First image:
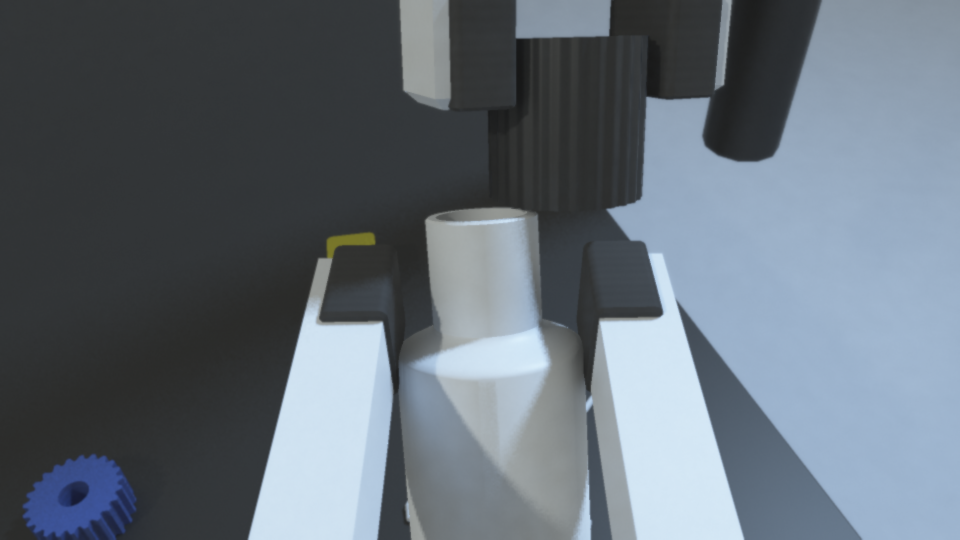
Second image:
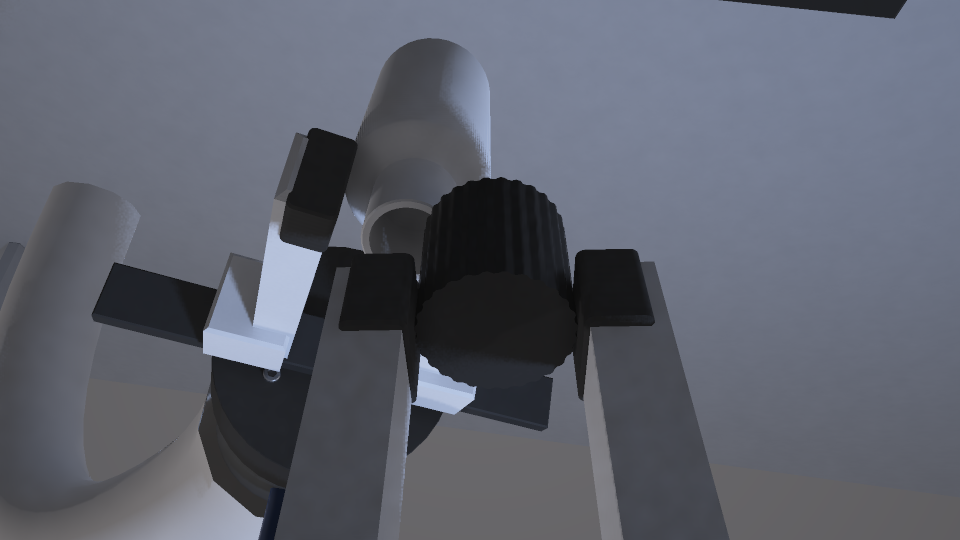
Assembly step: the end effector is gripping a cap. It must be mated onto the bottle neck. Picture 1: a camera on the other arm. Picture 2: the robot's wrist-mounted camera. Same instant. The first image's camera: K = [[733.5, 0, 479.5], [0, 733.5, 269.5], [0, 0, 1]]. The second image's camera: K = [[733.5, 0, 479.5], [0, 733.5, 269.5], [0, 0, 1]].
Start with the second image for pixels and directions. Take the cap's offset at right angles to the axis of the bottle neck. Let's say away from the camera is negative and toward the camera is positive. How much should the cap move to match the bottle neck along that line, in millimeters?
-3.3 mm

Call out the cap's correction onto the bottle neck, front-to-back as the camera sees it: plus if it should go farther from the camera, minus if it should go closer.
+3.3 mm

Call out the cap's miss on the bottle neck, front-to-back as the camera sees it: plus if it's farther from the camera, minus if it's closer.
-3.3 mm

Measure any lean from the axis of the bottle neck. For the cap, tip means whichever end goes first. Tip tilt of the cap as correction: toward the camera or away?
As correction, the tip should be tilted 6° away from the camera.

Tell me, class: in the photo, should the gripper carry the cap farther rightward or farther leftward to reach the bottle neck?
It should carry it farther leftward.
